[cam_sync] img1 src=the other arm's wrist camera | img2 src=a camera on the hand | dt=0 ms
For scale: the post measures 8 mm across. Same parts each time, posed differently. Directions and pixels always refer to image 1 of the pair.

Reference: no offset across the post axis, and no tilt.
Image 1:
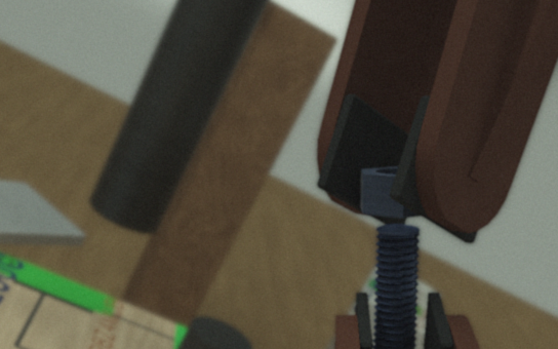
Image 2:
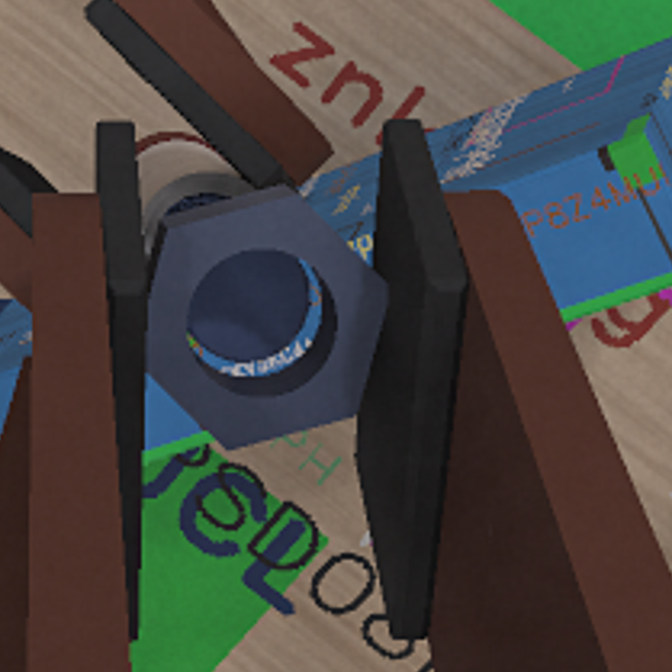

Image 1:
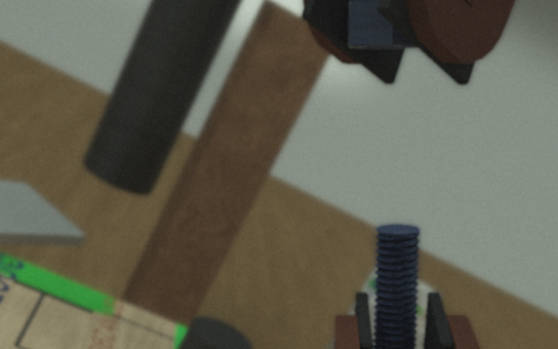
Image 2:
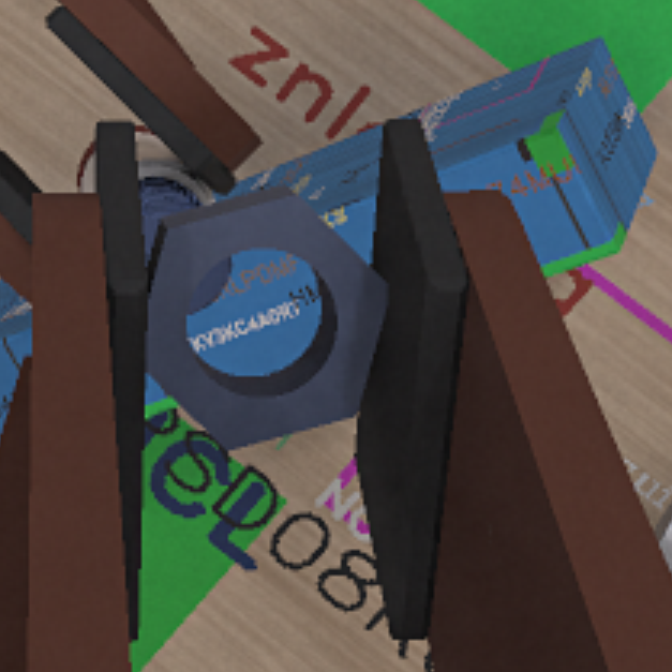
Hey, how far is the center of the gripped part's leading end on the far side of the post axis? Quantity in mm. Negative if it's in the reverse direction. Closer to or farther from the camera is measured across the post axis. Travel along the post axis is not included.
+0.6
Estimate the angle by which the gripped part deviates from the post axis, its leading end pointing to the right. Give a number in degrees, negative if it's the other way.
0
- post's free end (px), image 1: [398, 227]
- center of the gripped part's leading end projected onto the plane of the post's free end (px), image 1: [383, 226]

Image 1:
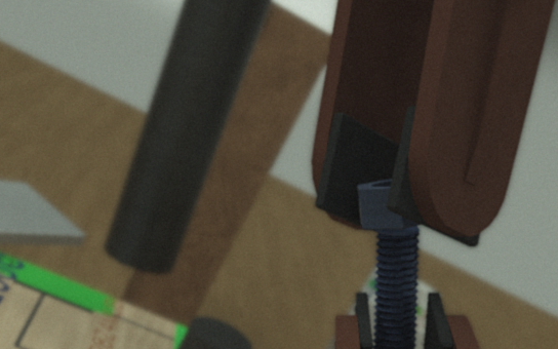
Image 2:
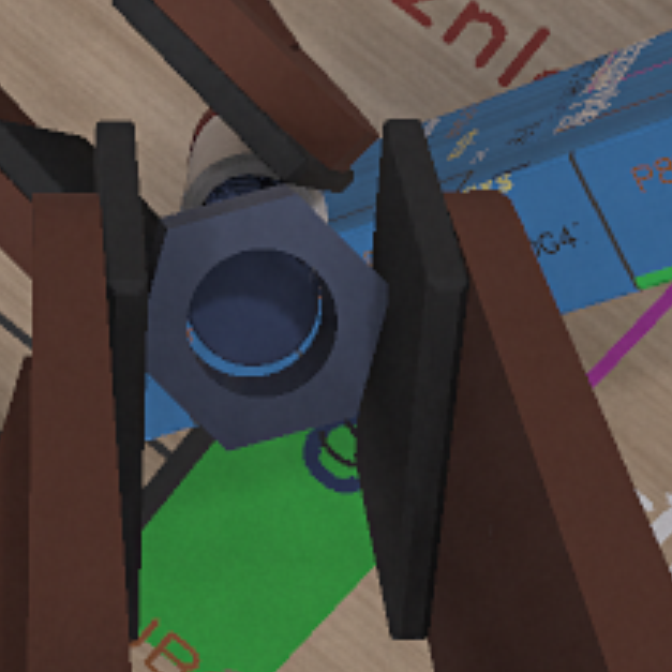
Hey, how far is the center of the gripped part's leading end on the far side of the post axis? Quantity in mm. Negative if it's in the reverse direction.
-0.1
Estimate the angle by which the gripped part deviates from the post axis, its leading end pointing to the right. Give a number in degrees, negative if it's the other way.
+6
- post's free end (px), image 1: [398, 227]
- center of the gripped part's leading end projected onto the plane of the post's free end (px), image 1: [398, 227]
